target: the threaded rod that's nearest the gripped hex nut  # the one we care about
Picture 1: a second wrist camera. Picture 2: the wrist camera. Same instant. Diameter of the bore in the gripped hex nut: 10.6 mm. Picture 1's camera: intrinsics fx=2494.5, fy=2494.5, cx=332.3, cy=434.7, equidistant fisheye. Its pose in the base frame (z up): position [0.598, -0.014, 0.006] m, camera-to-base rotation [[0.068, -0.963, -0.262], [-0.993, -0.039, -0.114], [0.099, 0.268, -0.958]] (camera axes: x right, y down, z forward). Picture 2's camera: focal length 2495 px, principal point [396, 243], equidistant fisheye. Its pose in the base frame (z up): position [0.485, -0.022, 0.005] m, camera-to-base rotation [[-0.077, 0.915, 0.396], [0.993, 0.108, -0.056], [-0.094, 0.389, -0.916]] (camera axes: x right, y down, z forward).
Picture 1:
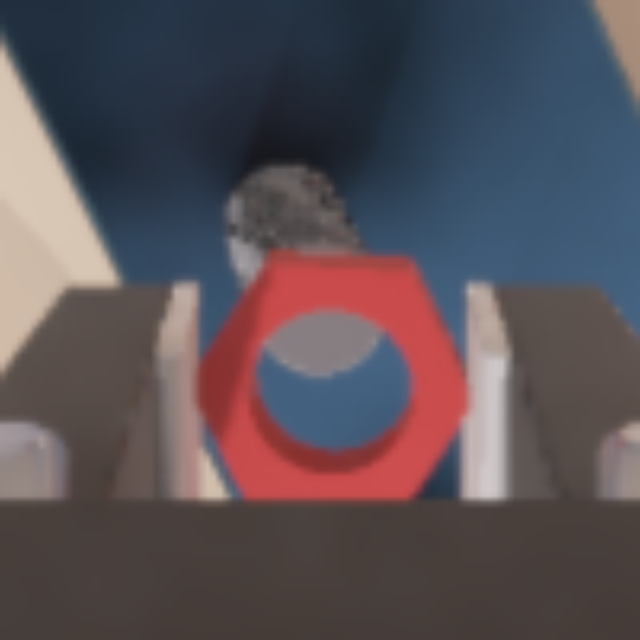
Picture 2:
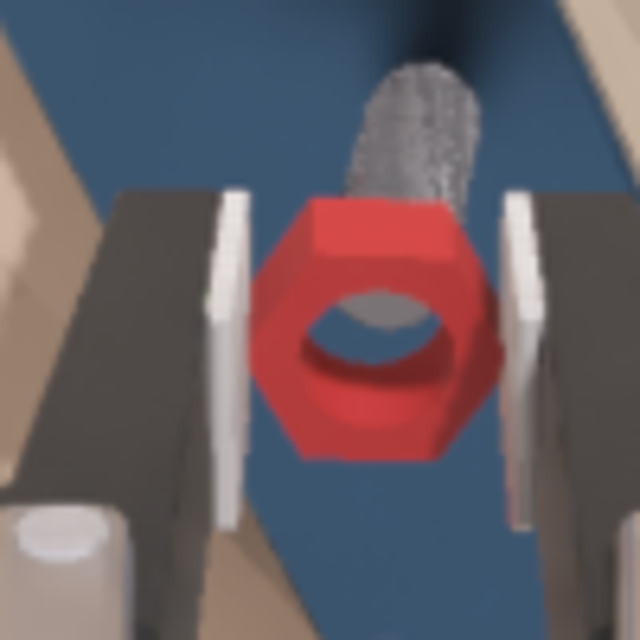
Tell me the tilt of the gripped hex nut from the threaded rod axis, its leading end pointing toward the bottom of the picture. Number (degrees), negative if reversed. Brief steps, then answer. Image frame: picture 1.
Leading end at [335, 371]
10 mm back along its center line: [329, 397]
If it were straight, that would be at [351, 410]
The difference has a component of 13.5 px toward the top of the picture
At about 15.32 px/mm, that's 13.5 / 15.32 = 0.9 mm
Its tail end leans asin(0.9 / 10) = 5° that way, so its leading end points toward the bottom of the picture
Final answer: +5
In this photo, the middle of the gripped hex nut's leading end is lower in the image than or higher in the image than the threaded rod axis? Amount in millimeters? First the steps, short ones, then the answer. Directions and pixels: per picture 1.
Leading end at [335, 371], threaded rod at [321, 309]
Gap along the axis ≈ 9.7 mm
Pushed straight on, it lands at [322, 338]
Its miss has a component of 29.1 px toward the bottom of the picture
Scale that way ≈ 13.79 px/mm
Offset = 29.1 / 13.79 = 2.1 mm
Final answer: Lower, 2.1 mm
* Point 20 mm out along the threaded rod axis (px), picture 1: [351, 379]
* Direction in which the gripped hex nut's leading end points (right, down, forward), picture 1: [0.04, -0.18, 0.98]
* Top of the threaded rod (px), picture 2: [386, 271]
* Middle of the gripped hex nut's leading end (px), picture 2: [372, 298]
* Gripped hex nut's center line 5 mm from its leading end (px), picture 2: [375, 334]
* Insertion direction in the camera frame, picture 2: [0.09, -0.39, 0.92]
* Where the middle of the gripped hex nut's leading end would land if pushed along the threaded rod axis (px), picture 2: [385, 245]
